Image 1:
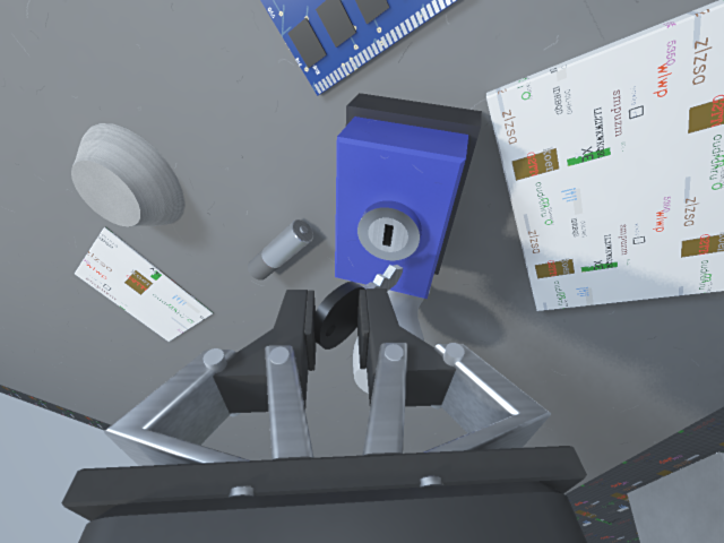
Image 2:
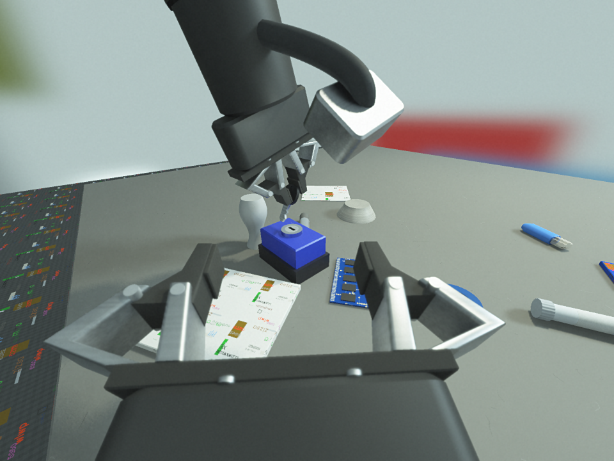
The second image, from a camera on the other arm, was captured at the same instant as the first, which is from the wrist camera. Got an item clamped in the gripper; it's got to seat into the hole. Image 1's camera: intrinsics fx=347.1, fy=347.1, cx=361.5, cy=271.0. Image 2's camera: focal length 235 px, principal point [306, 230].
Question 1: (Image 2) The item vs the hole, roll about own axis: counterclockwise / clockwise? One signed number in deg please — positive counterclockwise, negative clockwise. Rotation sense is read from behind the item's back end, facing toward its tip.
+1

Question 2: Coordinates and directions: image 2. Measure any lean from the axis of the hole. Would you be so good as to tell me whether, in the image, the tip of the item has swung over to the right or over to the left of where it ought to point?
It has swung 21° over to the left.

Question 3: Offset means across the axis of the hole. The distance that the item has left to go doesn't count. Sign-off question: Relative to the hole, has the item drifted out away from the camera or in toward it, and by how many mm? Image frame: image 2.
Out away from the camera, 1.8 mm

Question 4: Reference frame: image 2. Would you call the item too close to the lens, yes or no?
No

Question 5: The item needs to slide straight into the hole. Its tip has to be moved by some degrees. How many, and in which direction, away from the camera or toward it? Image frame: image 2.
16 degrees, away from the camera.

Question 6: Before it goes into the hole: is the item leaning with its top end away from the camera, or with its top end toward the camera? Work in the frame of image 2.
away

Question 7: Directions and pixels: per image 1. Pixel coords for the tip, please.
[399, 269]

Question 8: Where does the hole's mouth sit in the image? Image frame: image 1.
[387, 235]

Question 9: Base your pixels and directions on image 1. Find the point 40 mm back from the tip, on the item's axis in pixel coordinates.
[318, 333]

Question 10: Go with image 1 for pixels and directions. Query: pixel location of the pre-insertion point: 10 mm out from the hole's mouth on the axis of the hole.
[381, 251]

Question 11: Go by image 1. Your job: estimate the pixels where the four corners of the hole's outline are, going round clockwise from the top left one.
[384, 223], [394, 225], [390, 246], [382, 244]

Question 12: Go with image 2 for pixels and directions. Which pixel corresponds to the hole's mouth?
[291, 228]

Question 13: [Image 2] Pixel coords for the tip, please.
[282, 221]

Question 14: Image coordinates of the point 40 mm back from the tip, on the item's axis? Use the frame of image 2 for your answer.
[293, 185]

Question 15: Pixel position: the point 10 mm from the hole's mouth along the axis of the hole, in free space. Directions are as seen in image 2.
[291, 220]

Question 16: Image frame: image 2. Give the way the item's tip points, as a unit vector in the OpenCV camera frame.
[-0.32, 0.93, 0.17]

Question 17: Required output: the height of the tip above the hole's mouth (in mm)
8.5 mm

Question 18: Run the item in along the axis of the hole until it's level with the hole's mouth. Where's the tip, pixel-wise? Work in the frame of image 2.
[282, 228]

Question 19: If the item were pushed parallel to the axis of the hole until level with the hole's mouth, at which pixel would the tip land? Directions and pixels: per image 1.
[403, 255]

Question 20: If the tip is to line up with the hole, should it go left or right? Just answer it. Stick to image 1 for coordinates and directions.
left

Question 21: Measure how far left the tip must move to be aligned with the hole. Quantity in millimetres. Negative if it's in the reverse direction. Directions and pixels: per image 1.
+7.9
